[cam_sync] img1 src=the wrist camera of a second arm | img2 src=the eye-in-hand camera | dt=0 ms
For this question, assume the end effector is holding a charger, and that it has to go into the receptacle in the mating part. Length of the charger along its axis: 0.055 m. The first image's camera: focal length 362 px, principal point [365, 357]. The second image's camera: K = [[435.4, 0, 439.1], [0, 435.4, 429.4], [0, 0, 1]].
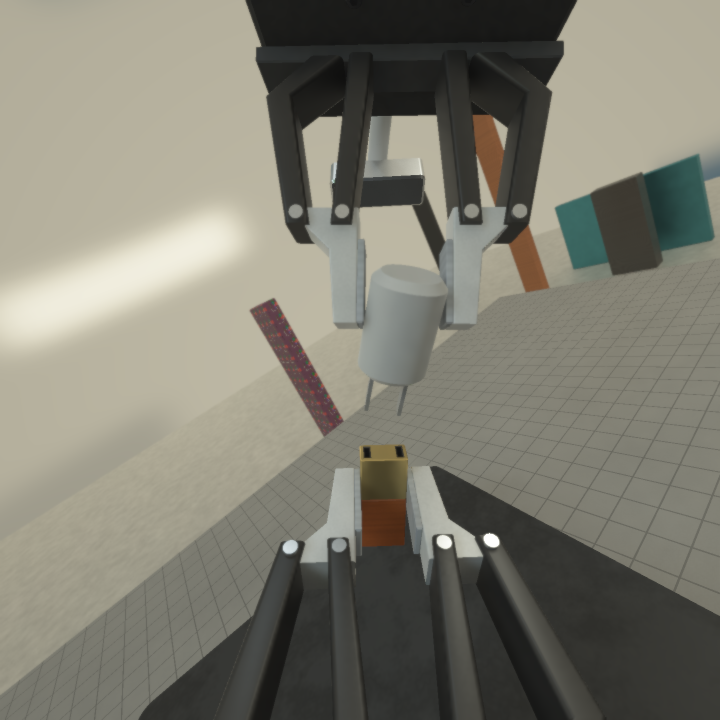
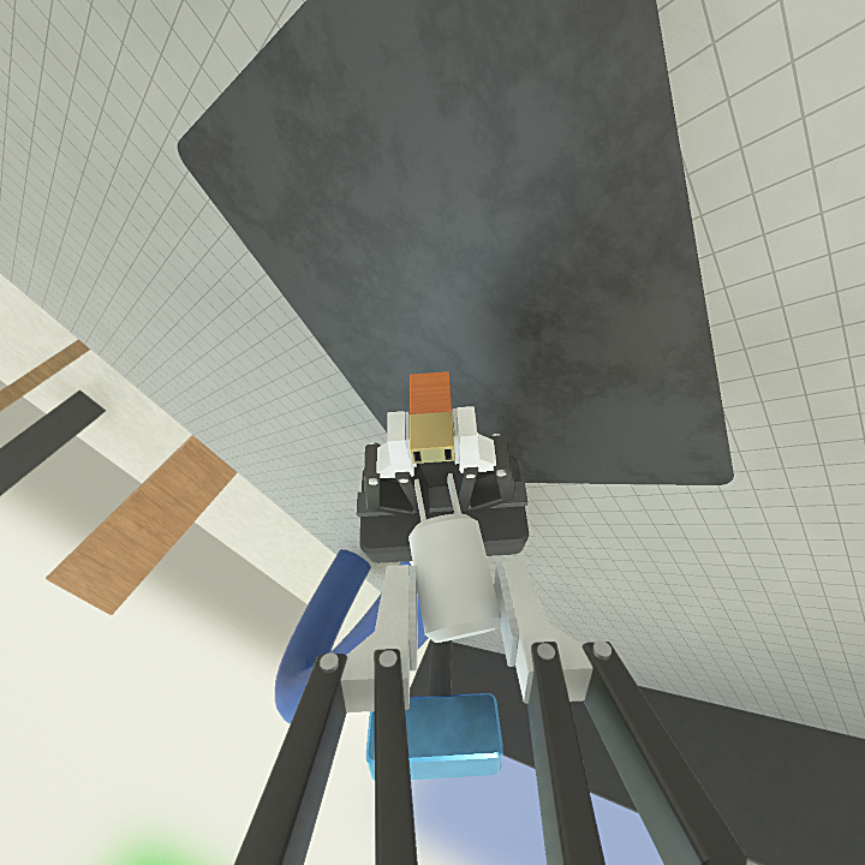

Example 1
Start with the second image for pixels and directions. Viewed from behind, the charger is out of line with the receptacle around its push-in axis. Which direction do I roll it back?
Counterclockwise

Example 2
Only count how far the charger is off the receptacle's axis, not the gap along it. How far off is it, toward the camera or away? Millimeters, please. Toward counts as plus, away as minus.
+6.6 mm

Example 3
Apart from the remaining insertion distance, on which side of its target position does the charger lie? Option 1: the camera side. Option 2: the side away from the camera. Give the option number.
1

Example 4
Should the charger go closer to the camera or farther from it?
Farther

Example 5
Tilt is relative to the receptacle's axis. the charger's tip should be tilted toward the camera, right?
no

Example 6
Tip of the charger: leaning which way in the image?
Left

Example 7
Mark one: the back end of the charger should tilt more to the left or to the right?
left
